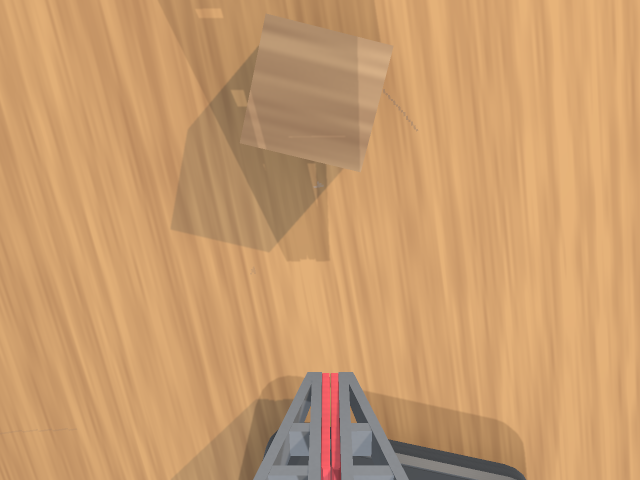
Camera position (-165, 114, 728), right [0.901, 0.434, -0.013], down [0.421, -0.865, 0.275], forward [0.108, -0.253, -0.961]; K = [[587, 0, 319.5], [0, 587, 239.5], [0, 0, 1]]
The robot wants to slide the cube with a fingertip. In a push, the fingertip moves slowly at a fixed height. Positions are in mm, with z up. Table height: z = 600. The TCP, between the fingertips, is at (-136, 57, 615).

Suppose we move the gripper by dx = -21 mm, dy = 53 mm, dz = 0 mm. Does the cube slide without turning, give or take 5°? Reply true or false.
false
